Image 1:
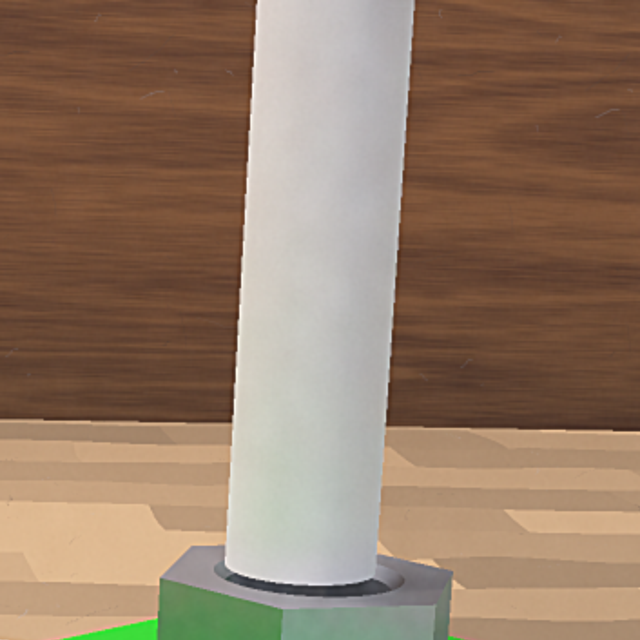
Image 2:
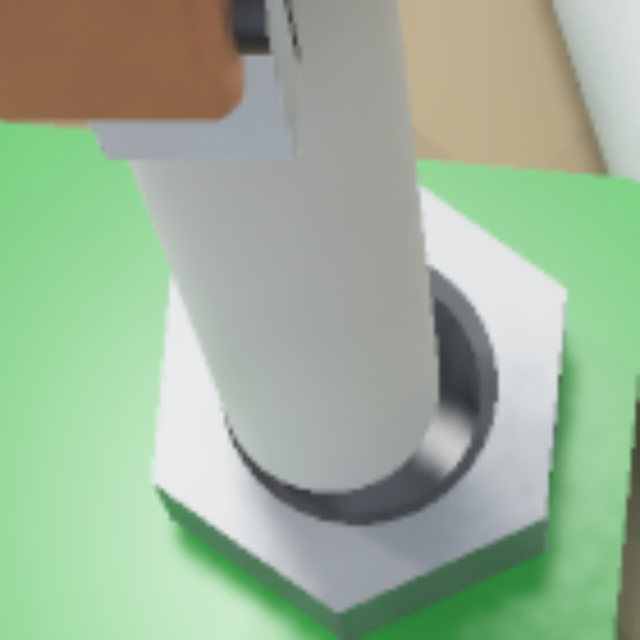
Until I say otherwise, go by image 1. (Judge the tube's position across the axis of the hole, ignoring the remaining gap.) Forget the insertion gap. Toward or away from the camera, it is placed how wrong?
Too much toward the camera
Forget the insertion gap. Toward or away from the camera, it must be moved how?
Away from the camera
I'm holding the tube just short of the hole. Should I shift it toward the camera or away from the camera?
I should shift it away from the camera.
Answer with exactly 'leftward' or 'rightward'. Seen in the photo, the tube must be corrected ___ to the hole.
rightward
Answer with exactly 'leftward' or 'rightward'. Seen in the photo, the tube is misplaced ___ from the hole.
leftward
